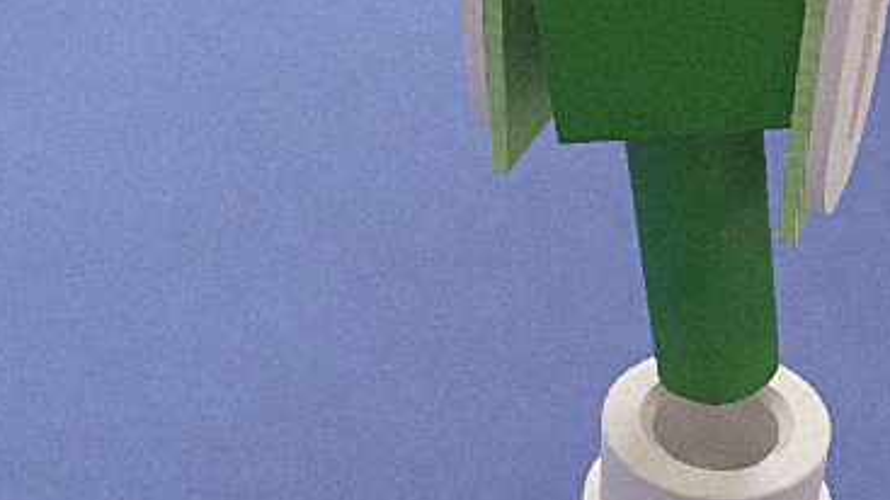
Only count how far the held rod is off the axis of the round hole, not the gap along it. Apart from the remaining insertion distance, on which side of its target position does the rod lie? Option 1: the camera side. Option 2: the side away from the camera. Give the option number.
2

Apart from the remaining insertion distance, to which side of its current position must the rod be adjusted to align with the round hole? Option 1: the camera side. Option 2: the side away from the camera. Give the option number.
1

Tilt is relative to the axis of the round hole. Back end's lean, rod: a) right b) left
b
